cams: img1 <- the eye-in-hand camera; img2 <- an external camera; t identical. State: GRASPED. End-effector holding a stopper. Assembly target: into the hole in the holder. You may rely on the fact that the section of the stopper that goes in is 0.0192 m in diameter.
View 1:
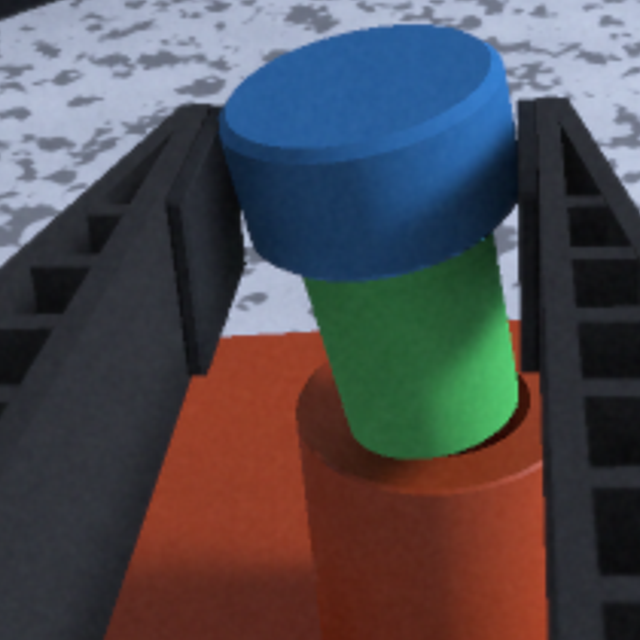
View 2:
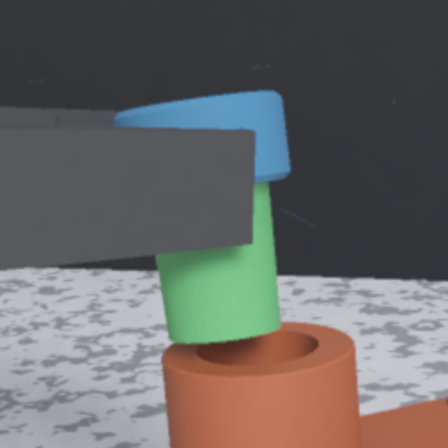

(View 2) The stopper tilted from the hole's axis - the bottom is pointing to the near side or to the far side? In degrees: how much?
near side, 8°
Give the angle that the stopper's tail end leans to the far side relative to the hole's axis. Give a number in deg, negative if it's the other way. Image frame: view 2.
8
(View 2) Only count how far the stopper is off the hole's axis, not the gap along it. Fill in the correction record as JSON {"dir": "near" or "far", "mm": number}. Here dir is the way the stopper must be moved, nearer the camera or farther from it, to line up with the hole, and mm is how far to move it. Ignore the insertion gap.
{"dir": "far", "mm": 1.3}
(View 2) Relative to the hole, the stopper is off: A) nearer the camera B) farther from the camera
A
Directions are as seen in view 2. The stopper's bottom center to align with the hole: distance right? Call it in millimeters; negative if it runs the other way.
5.0
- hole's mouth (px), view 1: (438, 400)
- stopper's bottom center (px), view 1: (433, 404)
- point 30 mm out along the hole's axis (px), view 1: (426, 152)
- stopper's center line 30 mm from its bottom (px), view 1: (373, 151)
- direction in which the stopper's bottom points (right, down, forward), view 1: [0.19, 0.80, 0.57]
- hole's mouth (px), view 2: (257, 347)
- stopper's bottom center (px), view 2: (224, 332)
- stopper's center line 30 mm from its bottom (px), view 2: (201, 147)
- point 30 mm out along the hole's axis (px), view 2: (242, 164)
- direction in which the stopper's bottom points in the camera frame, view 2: [0.13, 0.99, 0.09]
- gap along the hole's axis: 3.2 mm
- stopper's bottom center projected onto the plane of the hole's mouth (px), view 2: (226, 351)
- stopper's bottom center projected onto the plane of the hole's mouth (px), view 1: (434, 428)
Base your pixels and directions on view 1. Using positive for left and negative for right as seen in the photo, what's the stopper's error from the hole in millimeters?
+0.6 mm
